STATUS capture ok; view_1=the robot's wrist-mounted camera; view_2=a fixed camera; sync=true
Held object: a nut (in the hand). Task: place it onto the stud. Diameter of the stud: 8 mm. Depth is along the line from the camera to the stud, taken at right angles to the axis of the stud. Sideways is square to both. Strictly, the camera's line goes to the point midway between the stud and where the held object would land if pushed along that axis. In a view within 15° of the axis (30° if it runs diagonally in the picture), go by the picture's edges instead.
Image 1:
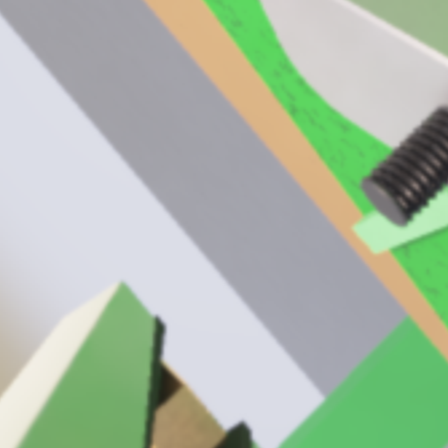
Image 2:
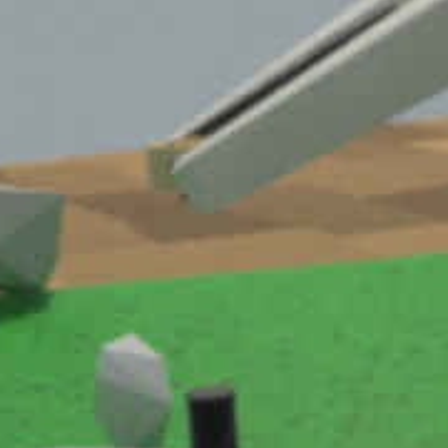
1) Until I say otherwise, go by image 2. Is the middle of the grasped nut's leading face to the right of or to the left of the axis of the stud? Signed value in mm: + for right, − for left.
0.0

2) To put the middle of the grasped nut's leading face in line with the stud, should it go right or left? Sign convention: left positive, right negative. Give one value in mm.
0.0
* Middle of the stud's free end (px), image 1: (382,205)
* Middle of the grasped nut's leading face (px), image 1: (188,392)
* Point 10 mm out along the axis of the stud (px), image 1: (322,263)
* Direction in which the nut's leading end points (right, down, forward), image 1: [0.72, -0.61, 0.32]
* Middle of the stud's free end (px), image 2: (209,390)
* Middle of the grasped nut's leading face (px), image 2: (193,186)
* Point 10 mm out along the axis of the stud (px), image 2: (204,325)
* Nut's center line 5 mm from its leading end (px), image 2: (191,153)
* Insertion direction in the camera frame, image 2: [0.08, 0.99, 0.08]
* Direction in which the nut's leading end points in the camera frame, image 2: [0.08, 0.99, 0.08]
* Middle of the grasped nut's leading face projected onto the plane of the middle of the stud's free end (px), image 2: (210,390)
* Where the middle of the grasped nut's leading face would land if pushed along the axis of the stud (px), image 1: (382,205)

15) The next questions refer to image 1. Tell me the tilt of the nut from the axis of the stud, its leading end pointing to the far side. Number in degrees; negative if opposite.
0
